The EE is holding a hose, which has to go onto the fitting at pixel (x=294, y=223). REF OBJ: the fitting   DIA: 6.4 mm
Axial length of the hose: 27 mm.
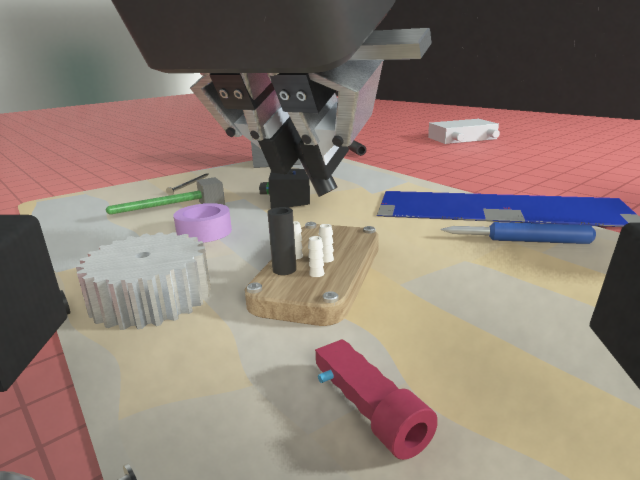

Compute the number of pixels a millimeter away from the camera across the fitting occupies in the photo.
0.8

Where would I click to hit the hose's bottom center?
[328, 192]

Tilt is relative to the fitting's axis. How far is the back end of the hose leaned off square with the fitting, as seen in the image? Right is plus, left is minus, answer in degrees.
-25°

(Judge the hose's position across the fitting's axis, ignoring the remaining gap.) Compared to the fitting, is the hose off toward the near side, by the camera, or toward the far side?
Toward the far side, 23 mm.

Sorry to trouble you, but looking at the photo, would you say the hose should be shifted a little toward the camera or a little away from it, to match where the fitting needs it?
toward

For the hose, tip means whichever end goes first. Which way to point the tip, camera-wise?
Away from the camera.

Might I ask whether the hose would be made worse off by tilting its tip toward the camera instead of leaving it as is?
Yes

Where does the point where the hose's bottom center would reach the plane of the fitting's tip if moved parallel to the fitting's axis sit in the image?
[328, 204]

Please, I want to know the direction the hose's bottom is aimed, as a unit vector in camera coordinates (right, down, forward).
[0.46, 0.89, 0.09]

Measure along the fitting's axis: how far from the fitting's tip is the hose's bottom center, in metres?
0.006 m

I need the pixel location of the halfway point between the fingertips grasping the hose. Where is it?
[309, 161]

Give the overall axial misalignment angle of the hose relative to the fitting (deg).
30
